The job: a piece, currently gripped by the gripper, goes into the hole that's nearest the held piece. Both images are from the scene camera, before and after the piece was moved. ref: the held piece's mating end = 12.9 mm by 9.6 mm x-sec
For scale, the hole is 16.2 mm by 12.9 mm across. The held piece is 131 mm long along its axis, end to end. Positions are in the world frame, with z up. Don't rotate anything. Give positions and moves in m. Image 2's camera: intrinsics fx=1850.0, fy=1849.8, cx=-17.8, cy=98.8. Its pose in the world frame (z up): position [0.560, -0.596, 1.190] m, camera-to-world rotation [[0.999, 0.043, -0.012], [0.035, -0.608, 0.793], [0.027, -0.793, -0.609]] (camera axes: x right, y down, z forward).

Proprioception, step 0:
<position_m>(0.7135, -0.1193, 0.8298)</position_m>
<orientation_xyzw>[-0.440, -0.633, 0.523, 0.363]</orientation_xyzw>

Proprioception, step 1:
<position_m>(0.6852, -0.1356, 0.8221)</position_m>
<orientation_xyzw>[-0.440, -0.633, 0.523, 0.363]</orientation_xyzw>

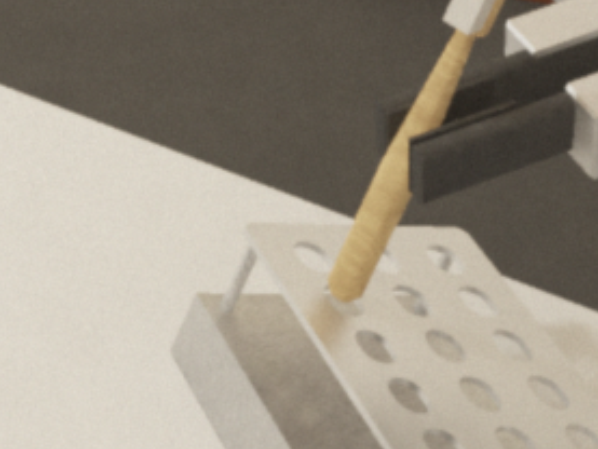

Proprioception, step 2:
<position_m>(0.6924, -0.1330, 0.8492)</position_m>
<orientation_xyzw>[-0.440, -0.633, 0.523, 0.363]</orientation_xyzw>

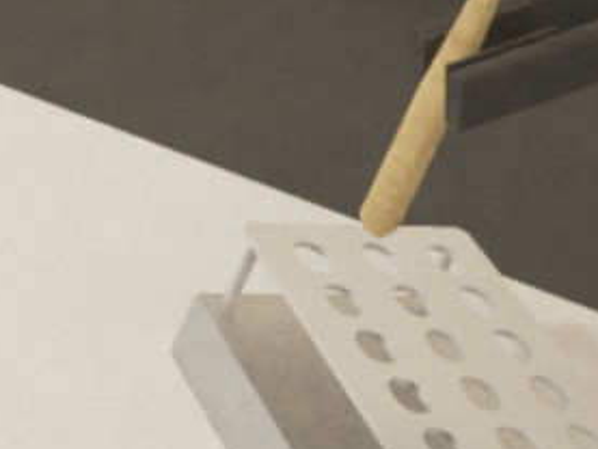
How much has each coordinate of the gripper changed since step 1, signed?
(0.0072, 0.0026, 0.0271)
